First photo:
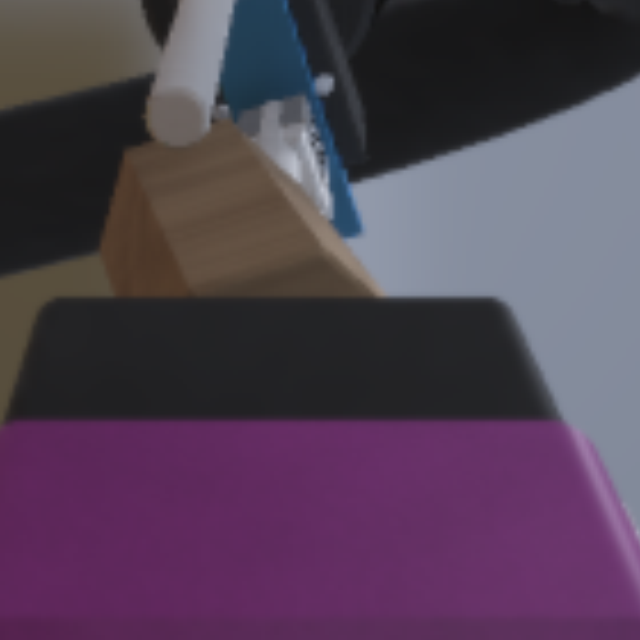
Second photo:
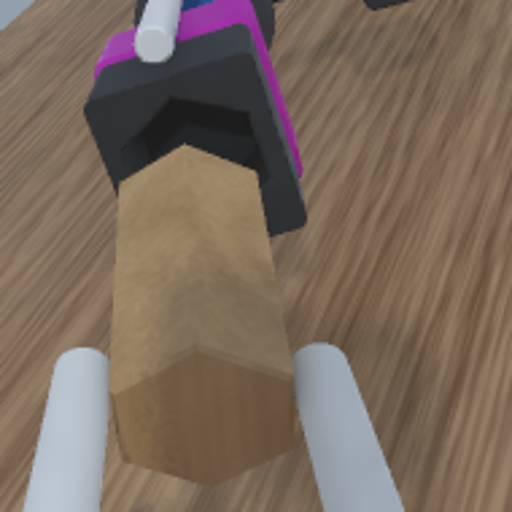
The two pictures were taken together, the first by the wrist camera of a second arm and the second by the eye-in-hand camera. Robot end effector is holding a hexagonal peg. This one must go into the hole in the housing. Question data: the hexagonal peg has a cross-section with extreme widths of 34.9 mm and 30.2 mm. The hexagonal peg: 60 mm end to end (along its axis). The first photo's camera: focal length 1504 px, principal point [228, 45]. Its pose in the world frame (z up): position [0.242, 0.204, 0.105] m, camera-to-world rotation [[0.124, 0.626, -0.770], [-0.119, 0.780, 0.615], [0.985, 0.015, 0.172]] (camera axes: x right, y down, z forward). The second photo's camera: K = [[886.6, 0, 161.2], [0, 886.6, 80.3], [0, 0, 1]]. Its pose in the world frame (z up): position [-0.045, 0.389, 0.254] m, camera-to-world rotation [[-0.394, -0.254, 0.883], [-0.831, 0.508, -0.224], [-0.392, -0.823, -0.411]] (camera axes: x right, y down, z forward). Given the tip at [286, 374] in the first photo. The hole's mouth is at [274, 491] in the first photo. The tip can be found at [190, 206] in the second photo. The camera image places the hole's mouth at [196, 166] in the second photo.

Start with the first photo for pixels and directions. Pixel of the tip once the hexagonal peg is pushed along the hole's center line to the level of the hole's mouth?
[295, 490]

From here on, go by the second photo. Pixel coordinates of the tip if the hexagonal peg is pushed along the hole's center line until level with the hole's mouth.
[194, 157]

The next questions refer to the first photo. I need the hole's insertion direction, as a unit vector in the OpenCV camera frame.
[0.00, 0.23, -0.97]

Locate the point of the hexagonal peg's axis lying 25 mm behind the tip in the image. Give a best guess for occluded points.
[244, 297]

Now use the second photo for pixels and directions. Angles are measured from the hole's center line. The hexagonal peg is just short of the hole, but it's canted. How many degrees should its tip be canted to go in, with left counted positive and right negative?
-5°

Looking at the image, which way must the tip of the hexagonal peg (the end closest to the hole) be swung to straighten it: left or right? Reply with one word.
right

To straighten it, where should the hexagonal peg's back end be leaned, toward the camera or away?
It should be leaned toward the camera.

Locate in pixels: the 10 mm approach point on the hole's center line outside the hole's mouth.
[195, 182]

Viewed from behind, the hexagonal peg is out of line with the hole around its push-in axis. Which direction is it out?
Clockwise

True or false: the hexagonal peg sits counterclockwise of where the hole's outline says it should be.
False.

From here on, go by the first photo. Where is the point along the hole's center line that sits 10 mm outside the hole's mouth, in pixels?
[271, 446]

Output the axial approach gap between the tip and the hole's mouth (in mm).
28.5

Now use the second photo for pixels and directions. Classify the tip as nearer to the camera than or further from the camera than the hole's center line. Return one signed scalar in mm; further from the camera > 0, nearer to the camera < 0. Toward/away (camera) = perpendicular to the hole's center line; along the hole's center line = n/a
-2.2

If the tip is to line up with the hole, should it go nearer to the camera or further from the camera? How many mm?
2.2 mm further
